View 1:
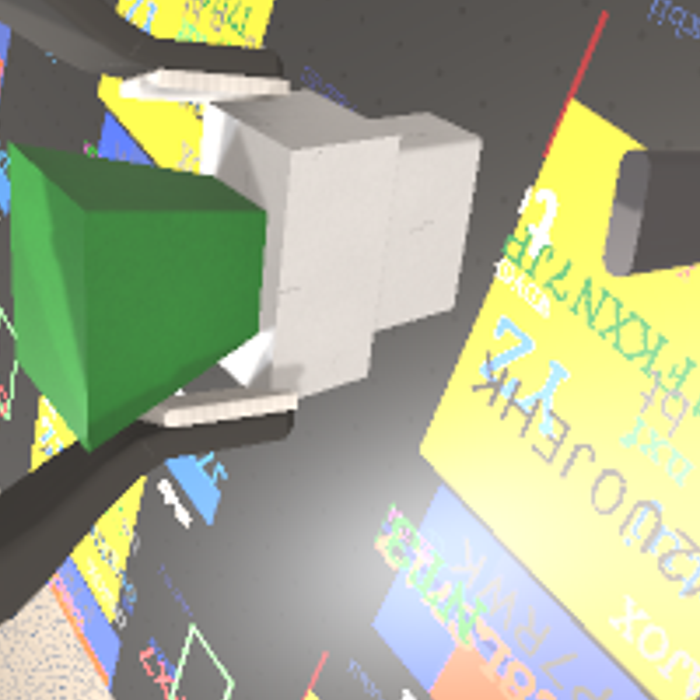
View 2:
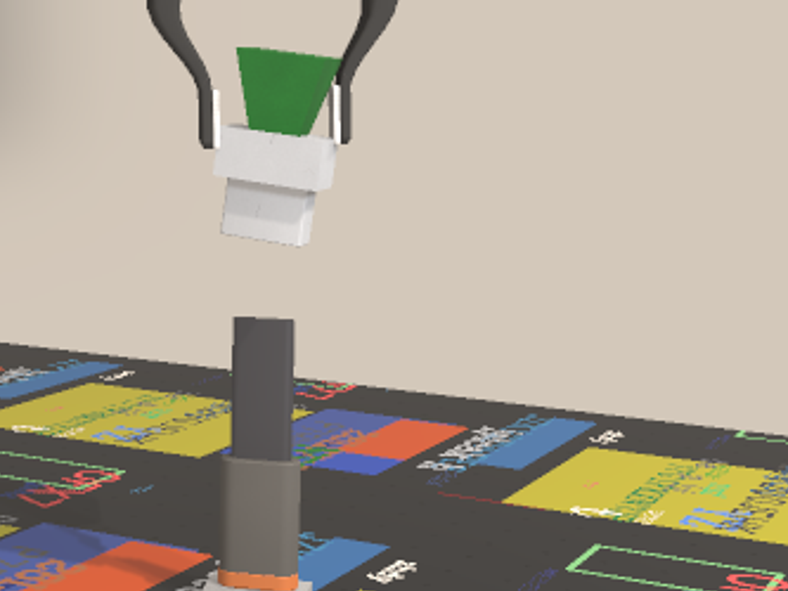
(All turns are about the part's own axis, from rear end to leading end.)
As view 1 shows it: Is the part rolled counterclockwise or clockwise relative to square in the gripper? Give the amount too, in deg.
24 degrees clockwise

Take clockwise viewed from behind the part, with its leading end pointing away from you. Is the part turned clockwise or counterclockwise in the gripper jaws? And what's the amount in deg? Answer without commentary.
24 degrees clockwise

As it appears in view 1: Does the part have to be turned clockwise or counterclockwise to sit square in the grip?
Counterclockwise

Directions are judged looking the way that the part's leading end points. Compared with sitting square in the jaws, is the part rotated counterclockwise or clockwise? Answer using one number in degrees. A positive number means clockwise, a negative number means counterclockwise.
24
